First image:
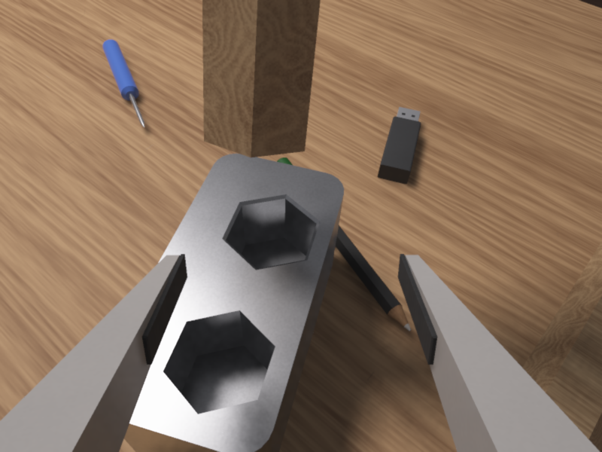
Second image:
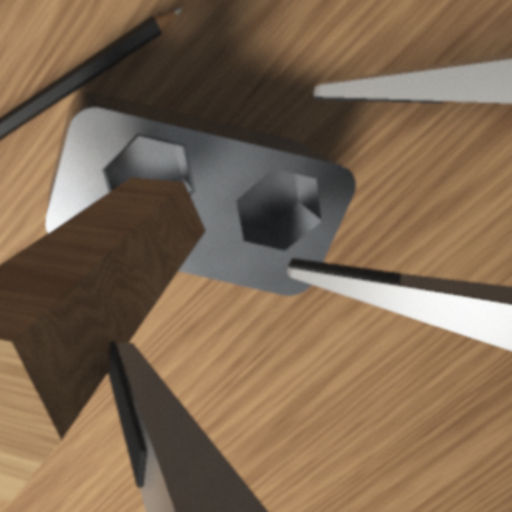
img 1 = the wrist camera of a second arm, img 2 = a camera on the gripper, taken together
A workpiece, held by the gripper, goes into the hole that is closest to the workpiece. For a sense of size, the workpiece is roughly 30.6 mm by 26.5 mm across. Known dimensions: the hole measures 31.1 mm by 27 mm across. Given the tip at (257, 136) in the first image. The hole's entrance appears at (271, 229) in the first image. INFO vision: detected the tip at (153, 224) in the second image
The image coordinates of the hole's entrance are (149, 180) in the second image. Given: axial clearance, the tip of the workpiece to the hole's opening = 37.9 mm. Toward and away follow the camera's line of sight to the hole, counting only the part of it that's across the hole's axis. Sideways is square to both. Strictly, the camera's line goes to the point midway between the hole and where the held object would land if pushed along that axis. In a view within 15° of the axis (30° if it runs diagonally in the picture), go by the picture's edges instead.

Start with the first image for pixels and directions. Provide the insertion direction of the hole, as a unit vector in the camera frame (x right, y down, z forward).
[-0.04, 0.62, 0.78]
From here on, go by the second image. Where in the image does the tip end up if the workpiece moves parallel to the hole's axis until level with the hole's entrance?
(140, 191)
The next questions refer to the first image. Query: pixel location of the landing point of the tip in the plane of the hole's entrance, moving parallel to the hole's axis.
(261, 222)
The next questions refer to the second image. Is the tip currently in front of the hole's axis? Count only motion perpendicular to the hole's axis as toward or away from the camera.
No
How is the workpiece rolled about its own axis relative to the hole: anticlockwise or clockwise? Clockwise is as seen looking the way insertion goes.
Anticlockwise
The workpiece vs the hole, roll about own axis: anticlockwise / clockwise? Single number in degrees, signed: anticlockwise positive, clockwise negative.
+12
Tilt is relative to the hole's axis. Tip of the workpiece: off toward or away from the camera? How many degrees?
Away, 12°
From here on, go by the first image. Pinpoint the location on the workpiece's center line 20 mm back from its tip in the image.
(261, 61)
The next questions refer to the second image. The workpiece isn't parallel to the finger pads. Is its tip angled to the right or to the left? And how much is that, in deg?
25° right
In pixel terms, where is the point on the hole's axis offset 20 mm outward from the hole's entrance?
(156, 195)
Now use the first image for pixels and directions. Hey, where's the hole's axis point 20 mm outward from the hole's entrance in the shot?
(271, 188)
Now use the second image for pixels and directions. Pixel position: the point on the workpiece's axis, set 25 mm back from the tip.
(130, 247)
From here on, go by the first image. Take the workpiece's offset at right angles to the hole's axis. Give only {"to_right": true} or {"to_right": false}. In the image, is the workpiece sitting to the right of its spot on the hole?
{"to_right": false}
